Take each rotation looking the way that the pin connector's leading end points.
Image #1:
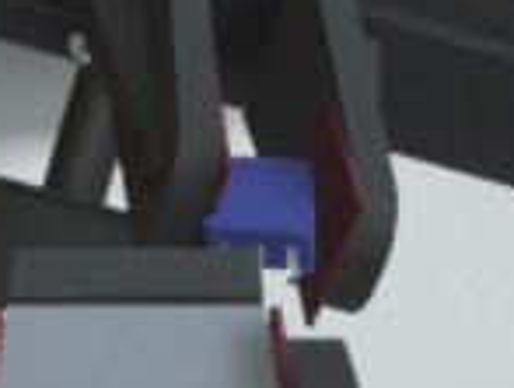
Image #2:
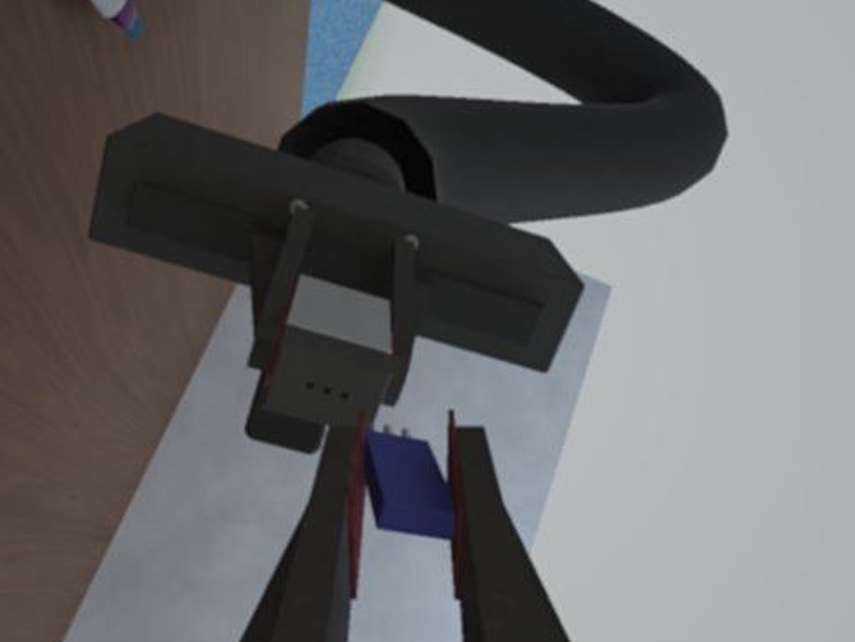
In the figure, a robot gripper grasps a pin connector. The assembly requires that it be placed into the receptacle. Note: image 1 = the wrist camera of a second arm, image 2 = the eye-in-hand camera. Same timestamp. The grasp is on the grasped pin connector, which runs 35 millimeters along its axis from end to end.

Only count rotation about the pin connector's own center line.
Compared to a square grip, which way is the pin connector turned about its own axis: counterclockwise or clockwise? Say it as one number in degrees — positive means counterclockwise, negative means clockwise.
-15.0

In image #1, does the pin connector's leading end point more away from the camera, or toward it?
Toward

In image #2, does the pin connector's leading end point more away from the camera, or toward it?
Away
